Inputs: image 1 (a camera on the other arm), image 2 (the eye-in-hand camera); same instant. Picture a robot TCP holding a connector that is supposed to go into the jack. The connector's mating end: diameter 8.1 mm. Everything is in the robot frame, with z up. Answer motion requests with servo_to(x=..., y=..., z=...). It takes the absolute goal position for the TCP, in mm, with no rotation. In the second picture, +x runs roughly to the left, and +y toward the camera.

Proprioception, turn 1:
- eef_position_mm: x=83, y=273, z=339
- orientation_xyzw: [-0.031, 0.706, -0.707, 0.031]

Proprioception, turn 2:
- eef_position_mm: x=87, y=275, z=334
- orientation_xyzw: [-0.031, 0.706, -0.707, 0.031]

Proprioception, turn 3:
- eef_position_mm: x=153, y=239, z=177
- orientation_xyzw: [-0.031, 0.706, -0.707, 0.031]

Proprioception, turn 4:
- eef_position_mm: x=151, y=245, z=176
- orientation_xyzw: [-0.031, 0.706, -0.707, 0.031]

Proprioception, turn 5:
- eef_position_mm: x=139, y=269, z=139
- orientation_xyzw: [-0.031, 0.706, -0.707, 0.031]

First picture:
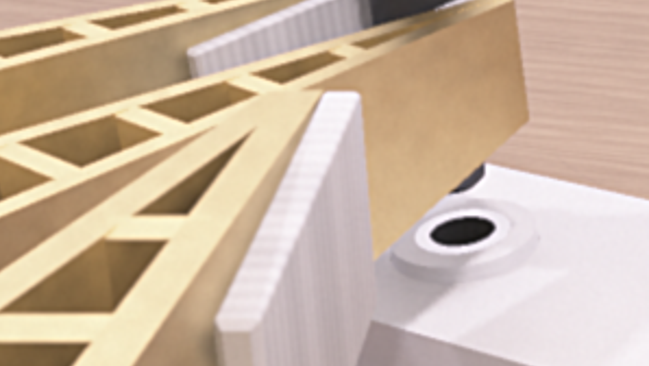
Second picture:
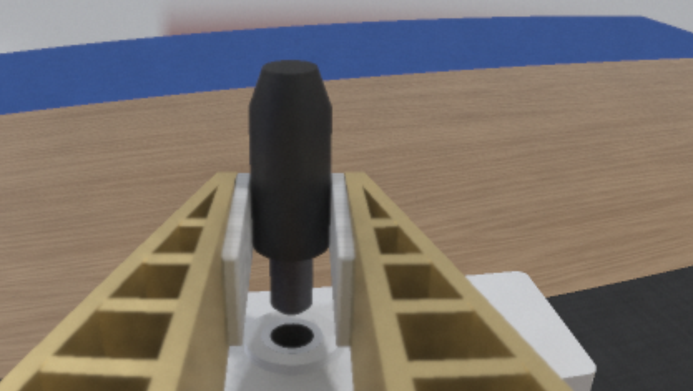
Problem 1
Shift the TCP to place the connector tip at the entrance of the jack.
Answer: servo_to(x=139, y=269, z=132)

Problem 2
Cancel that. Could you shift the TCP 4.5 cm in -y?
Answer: servo_to(x=139, y=224, z=139)
